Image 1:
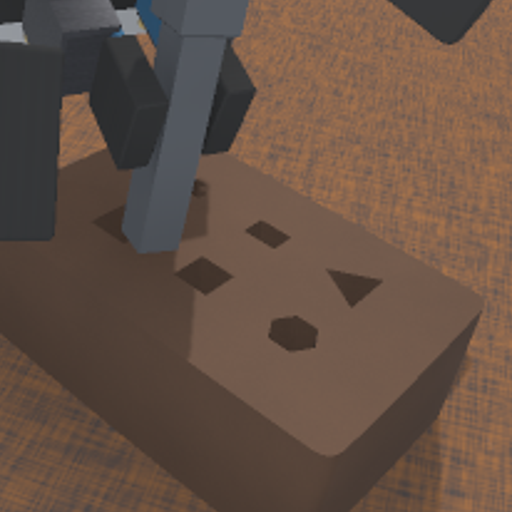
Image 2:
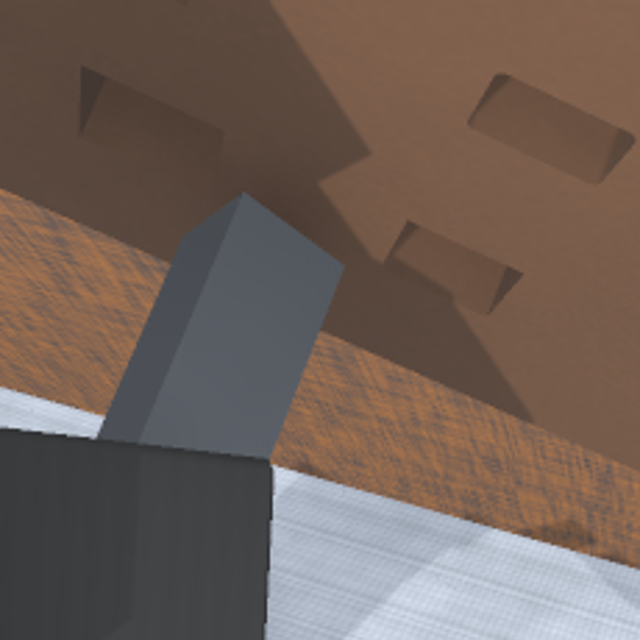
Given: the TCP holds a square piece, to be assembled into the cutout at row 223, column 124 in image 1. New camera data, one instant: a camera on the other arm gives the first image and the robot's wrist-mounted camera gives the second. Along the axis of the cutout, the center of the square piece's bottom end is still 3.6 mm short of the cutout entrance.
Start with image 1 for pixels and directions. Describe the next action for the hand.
Tilt the square piece's tail end 6° to the left and 6° nearer to the camera, pivoting on its tip. Twist it 21° anticlockwise, as seen from its tail end. Shift the square piece 6.6 mm to the left and 10.9 mm further from the camera. Then slide it straight in.
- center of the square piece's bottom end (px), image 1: (149, 239)
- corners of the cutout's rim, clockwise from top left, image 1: (90, 221), (124, 203), (157, 224), (124, 243)
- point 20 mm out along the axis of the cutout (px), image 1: (128, 157)
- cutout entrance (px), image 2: (148, 134)
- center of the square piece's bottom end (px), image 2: (262, 250)
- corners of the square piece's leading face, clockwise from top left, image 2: (182, 236), (243, 191), (344, 265), (278, 303)
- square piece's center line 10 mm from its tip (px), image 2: (222, 347)
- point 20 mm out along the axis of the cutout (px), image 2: (55, 348)
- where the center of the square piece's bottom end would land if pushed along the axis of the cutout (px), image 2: (277, 213)
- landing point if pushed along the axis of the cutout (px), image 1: (148, 251)
